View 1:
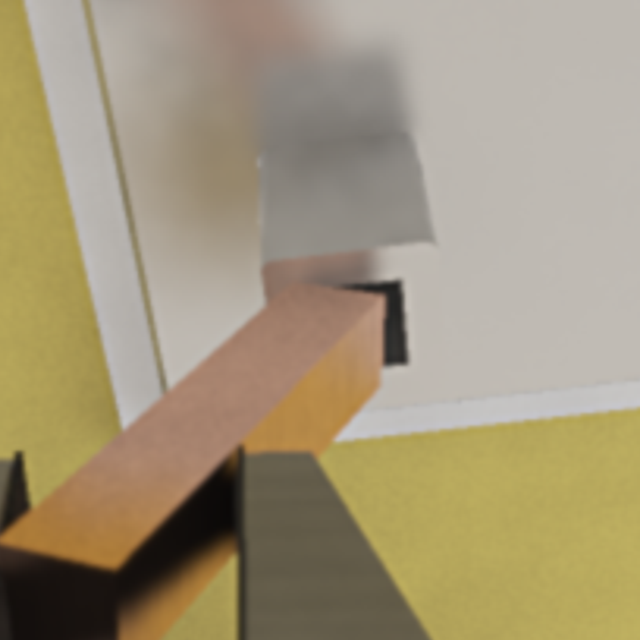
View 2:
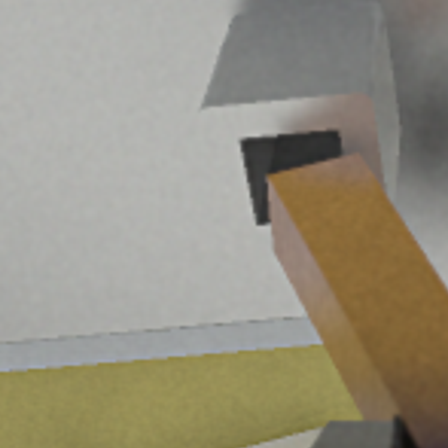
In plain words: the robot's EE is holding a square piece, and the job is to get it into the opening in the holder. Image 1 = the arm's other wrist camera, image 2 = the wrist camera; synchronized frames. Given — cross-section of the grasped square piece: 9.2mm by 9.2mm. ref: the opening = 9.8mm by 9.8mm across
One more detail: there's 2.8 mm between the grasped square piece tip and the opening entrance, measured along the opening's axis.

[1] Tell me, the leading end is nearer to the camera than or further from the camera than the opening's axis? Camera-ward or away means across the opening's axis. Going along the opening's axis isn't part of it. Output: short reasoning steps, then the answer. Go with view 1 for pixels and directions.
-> View 1: leading end at [337, 334], opening at [356, 328]
View 2: leading end at [315, 202], opening at [296, 178]
Let g be the gap along the axis, d the offset away from view 1's camera, and s the offset to the right in view 1
s ≈ -1.9 mm
In view 1 it looks 0.3 mm out along the axis: 0.53 g + 0.85 d + 0.01 s = 0.3
In view 2 it looks 1.9 mm out along the axis: 0.49 g - 0.83 d + 0.28 s = 1.9
Solving: g = 2.7 mm, d = -1.3 mm
=> nearer

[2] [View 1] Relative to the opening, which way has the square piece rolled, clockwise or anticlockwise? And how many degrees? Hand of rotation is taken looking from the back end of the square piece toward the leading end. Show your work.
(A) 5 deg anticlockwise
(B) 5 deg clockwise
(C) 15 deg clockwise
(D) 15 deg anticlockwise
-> Across its leading end, its midline runs from [292, 327] to [382, 341]
Matched to the opening, that would run from [293, 331] to [382, 337]
So it's rolled about 5° clockwise
=> B

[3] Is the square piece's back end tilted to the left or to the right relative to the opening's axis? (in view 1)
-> left

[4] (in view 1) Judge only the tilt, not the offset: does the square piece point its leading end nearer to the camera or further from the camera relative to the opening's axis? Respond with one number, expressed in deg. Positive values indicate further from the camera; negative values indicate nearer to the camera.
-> 12

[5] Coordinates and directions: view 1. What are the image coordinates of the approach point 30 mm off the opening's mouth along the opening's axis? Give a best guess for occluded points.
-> [378, 523]

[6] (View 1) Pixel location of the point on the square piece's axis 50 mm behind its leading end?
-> [80, 592]

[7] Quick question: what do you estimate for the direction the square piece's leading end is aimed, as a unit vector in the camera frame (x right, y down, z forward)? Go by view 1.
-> [0.38, -0.48, 0.79]

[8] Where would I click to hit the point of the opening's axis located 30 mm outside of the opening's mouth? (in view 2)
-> [261, 356]

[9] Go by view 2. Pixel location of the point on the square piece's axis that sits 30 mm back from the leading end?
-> [439, 412]

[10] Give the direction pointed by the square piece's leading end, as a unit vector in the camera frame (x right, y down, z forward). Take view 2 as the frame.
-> [-0.41, -0.58, 0.71]

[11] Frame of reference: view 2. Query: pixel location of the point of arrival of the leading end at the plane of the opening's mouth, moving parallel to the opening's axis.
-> [318, 188]

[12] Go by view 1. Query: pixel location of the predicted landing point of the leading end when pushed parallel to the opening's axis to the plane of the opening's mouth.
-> [335, 318]
